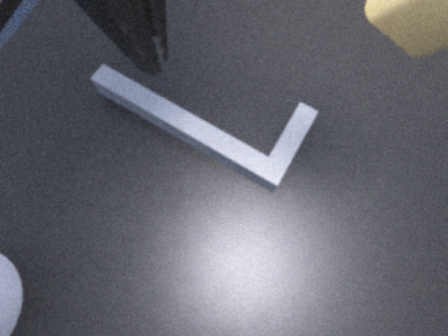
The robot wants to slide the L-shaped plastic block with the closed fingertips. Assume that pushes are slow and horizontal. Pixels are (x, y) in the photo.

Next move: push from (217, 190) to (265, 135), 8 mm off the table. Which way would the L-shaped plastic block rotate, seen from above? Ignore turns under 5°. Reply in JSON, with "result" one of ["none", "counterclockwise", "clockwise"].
{"result": "counterclockwise"}
